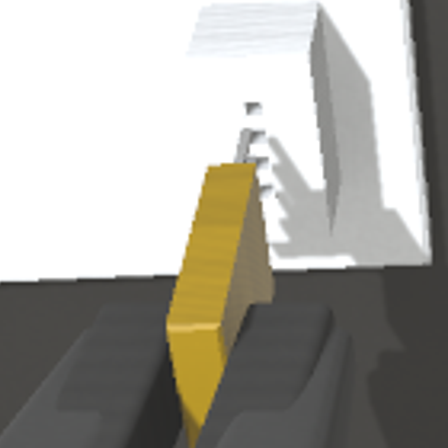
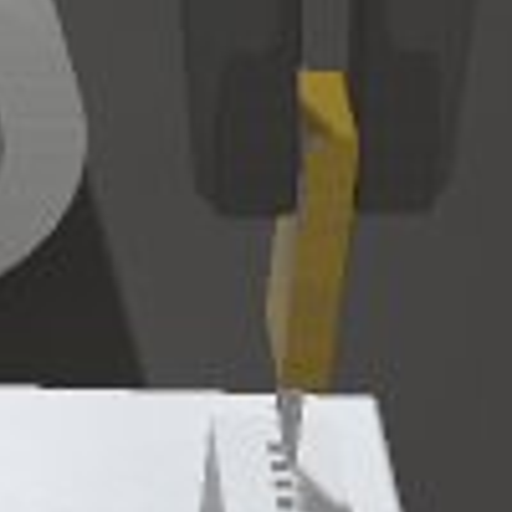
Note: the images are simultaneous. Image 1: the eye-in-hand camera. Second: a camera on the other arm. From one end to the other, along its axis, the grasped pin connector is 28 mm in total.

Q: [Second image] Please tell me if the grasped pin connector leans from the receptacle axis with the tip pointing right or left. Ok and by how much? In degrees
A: 0°
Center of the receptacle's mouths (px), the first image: (260, 152)
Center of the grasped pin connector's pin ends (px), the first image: (253, 173)
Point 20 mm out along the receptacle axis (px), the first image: (227, 294)
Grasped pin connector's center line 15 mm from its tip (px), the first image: (229, 281)
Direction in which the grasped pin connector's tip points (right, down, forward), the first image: [-0.08, -0.54, 0.84]
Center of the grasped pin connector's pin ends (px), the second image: (284, 437)
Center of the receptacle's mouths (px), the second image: (281, 475)
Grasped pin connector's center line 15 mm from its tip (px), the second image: (306, 264)
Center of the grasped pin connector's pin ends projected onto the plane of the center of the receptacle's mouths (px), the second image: (280, 475)
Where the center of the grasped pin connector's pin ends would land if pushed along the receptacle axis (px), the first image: (258, 151)
